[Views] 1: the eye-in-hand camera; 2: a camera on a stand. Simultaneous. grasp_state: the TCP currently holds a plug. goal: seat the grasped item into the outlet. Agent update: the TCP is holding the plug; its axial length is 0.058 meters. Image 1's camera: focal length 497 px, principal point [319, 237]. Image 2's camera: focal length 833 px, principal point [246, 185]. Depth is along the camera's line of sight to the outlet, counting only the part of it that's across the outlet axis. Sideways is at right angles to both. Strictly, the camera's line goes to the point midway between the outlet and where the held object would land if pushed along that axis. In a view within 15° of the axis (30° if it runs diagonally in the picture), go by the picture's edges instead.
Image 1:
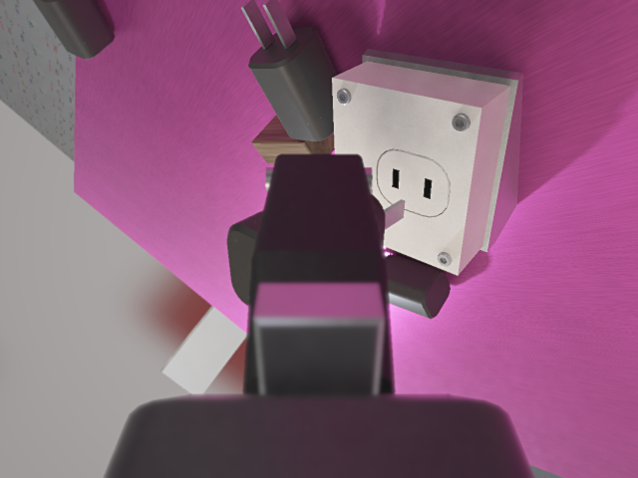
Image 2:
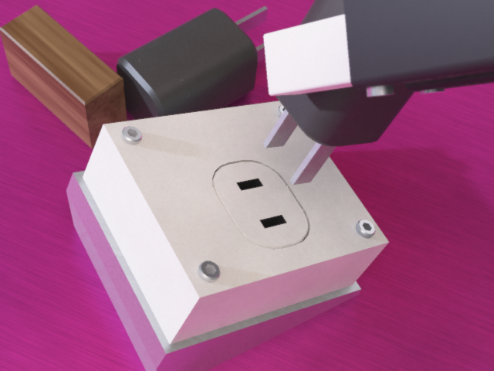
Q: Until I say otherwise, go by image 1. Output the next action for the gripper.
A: Tilt the plug's tail end 6 deg toward the bottom of the picture and 3 deg to the far side, pivoting on its leading end. Then slide it straight in.
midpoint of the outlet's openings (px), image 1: [411, 183]
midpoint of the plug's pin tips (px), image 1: [386, 202]
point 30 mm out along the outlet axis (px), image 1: [362, 223]
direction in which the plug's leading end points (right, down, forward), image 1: [0.66, -0.38, 0.65]
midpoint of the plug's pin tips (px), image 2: [285, 163]
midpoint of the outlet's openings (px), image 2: [261, 202]
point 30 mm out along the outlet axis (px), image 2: [310, 126]
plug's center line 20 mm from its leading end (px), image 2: [325, 106]
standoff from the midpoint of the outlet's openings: 15.5 mm
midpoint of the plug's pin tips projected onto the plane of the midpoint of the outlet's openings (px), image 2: [261, 201]
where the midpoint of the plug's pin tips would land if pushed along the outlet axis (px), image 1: [410, 182]
